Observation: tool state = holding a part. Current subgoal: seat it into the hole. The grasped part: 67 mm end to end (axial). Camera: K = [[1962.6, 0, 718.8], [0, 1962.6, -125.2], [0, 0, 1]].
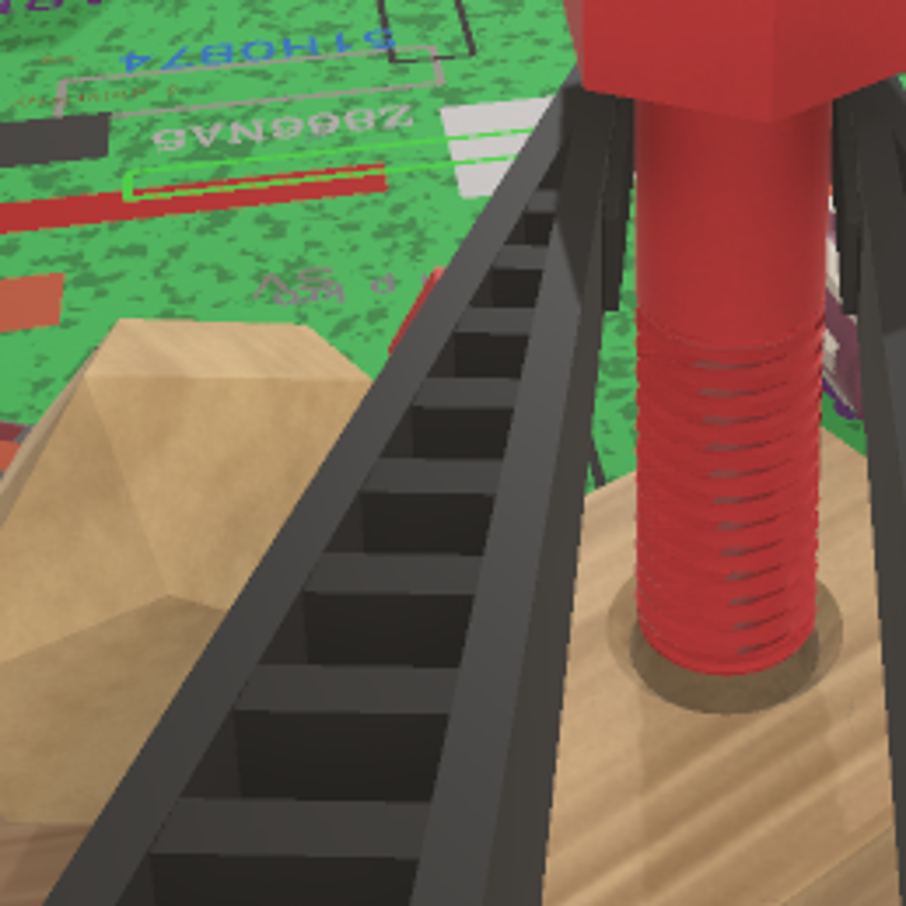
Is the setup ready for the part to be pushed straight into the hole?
Yes. It's lined up and straight, so push it straight in.
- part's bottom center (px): (725, 615)
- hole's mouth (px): (724, 625)
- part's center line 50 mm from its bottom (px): (733, 103)
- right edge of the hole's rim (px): (820, 626)
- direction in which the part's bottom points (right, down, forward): [-0.01, 0.93, 0.35]
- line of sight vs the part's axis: 48.6°
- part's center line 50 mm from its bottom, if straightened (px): (733, 103)
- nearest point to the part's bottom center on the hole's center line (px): (724, 614)
